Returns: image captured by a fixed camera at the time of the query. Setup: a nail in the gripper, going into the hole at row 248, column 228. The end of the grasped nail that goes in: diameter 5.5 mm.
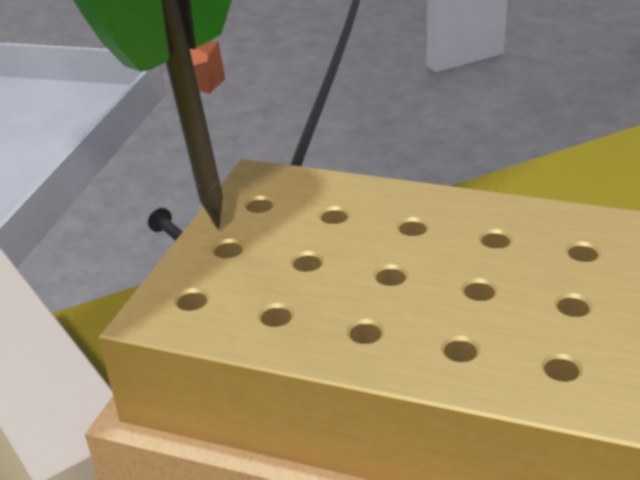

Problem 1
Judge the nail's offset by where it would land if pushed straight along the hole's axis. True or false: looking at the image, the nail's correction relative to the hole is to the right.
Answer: True
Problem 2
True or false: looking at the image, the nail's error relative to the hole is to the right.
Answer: False
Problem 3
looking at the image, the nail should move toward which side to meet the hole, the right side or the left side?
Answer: the right side
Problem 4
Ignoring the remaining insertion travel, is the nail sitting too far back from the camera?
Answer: Yes.
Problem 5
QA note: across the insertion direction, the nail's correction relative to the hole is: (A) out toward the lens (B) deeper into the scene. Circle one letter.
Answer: A
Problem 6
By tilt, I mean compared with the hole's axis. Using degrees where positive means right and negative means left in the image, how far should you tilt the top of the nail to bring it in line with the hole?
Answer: 5°
